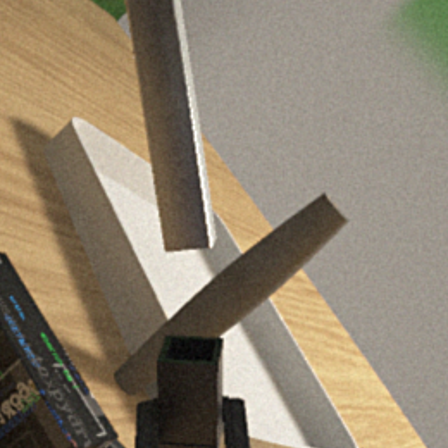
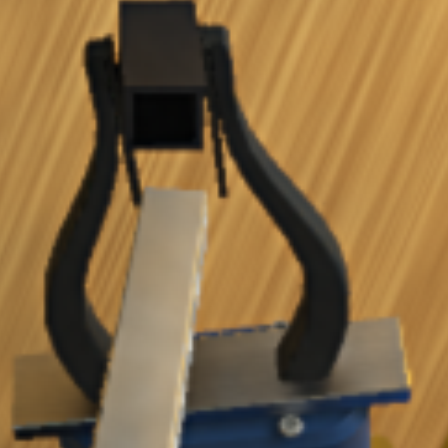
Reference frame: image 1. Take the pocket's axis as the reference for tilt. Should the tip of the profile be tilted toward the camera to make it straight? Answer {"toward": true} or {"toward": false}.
{"toward": false}
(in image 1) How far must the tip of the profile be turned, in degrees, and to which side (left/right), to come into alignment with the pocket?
8 degrees, left
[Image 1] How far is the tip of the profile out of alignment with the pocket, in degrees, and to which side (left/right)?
8 degrees, right
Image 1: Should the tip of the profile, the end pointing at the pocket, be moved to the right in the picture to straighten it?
No
